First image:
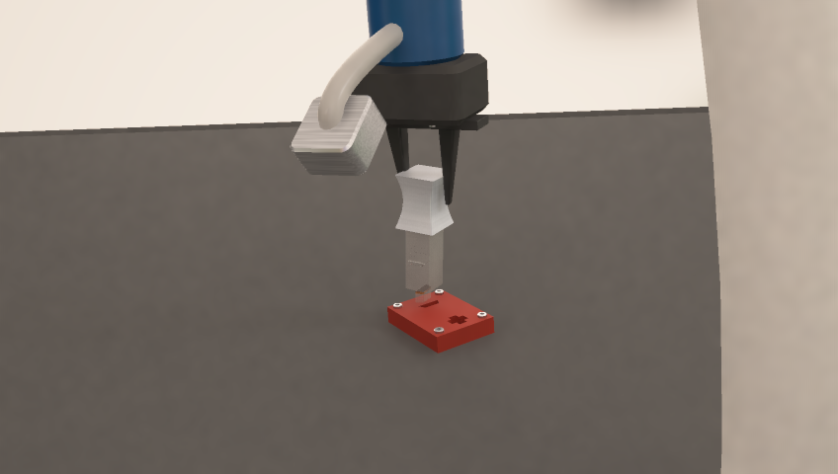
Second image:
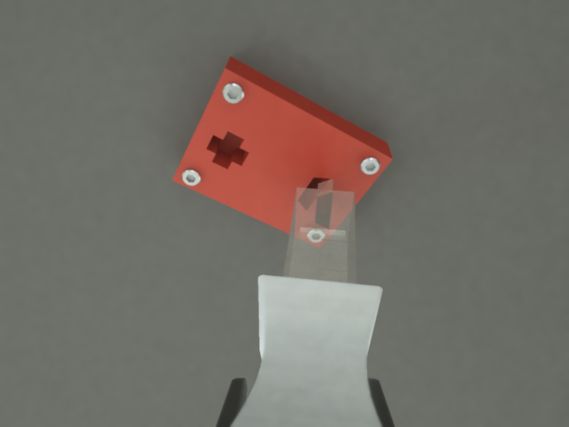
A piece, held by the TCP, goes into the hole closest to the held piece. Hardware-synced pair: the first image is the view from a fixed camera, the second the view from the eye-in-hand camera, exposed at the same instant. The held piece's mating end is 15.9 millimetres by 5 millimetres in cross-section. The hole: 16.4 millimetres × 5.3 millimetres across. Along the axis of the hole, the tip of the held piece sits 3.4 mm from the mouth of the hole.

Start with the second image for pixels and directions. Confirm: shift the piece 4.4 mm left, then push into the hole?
Not yet. Swing the piece's rear end 4° right, pivoting on its leading end. Turn it 27° clockwise, as seen from its rear end. Then make that move, and guide it straight in.
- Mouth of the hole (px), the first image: (430, 304)
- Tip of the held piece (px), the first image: (423, 299)
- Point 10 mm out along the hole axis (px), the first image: (429, 291)
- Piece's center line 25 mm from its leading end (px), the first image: (424, 266)
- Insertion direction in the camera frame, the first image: [0.07, 0.94, 0.33]
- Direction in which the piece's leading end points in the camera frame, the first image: [-0.01, 0.94, 0.34]
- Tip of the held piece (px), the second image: (324, 196)
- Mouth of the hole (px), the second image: (311, 192)
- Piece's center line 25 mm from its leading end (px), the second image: (321, 243)
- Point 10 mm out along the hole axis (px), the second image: (312, 208)
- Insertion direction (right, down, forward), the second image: [0.05, -0.59, 0.80]
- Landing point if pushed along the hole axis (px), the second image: (323, 191)
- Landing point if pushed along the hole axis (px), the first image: (424, 303)
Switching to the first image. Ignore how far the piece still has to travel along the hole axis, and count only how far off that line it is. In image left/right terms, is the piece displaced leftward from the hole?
Yes
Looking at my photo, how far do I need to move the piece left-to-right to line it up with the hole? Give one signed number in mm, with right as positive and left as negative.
+4.1 mm
